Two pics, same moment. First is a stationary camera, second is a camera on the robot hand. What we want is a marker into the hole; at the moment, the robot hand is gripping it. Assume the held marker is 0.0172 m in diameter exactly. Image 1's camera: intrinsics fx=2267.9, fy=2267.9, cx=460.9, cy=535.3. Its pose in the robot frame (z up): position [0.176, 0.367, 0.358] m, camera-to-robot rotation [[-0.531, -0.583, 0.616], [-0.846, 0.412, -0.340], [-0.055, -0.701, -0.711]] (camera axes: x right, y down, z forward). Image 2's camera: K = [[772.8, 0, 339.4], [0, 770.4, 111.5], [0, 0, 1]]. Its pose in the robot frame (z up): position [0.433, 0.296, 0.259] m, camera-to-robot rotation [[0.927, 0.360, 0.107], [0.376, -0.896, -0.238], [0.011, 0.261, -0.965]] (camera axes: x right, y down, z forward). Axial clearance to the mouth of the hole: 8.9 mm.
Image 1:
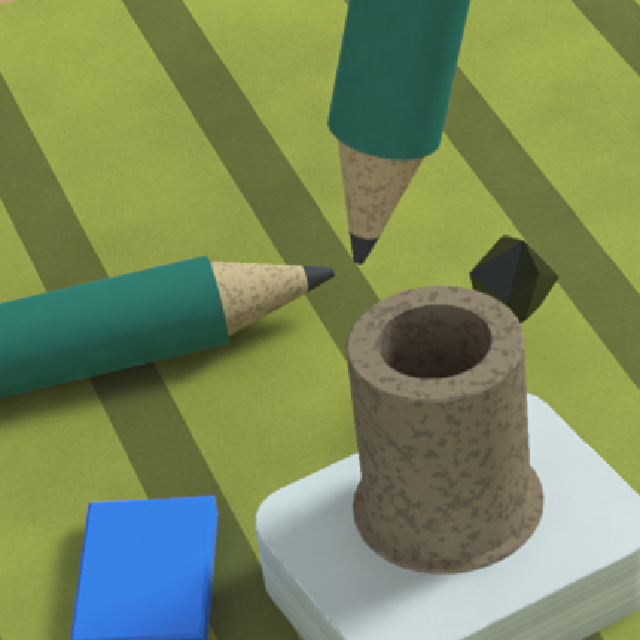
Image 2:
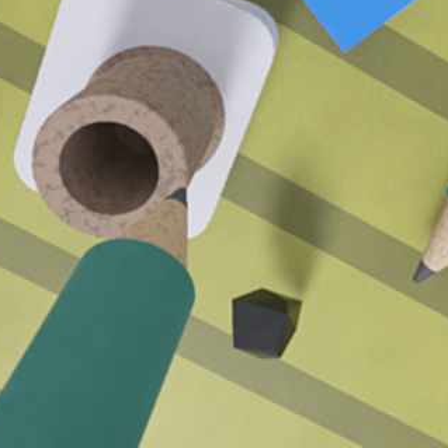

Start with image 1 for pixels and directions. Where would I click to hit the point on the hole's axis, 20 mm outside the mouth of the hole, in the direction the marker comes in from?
(426, 238)
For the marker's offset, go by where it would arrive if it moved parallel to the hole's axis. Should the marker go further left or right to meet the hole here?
right
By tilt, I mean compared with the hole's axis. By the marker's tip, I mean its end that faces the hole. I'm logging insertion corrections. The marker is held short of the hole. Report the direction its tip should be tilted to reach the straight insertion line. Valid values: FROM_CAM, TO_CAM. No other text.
FROM_CAM
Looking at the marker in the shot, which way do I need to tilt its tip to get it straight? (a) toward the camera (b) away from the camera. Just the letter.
b
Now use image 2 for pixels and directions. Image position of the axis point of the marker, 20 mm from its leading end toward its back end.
(143, 271)
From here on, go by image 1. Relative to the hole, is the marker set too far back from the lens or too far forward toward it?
Too far back from the lens, 10.2 mm.
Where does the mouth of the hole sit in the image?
(434, 340)
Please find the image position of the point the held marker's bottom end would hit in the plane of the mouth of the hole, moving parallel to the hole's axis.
(363, 305)
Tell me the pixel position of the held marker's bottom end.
(358, 261)
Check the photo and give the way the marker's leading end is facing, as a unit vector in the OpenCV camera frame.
[-0.19, 0.78, 0.60]
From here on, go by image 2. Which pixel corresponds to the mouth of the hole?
(109, 168)
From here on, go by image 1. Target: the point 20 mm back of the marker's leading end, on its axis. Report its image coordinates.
(380, 148)
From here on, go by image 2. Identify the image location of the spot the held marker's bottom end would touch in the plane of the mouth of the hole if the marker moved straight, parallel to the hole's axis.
(191, 173)
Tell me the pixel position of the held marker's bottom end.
(182, 191)
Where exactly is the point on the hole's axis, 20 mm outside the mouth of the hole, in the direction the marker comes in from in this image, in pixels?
(72, 212)
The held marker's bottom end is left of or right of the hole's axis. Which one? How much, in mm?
14.6 mm right
